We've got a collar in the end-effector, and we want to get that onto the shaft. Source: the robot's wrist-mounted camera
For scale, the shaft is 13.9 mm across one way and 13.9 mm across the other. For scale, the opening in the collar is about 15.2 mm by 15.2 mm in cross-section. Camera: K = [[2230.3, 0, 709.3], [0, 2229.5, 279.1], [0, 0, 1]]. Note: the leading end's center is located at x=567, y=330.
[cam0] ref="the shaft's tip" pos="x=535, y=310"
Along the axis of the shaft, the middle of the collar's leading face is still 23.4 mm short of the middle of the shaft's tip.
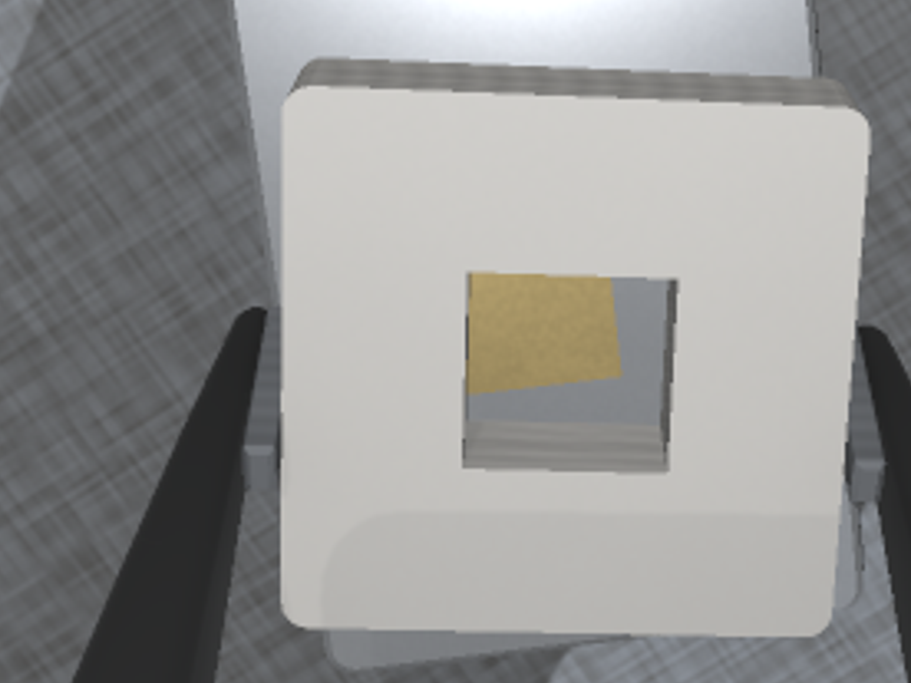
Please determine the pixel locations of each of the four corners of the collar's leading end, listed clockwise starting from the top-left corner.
x=296, y=55, x=853, y=78, x=814, y=581, x=295, y=570
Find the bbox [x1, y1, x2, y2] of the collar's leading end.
[295, 55, 853, 581]
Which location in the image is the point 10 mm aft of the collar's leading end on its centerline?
x=569, y=373
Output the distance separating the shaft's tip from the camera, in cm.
19.7 cm
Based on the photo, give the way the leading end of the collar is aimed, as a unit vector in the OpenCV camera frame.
[-0.07, -0.30, 0.95]
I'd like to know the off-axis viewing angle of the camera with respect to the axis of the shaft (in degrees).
15°
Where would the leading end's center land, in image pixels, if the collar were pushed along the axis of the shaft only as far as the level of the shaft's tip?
x=561, y=261
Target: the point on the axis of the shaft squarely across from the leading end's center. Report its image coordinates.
x=537, y=386
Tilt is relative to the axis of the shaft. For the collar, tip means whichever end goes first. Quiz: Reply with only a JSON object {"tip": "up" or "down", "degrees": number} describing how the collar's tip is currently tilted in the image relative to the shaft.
{"tip": "up", "degrees": 3}
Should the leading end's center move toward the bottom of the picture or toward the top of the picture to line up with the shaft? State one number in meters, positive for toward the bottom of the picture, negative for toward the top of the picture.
0.004
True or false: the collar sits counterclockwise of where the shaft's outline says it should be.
False.
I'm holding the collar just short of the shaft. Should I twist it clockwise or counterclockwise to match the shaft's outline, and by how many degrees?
Counterclockwise, 9 degrees.
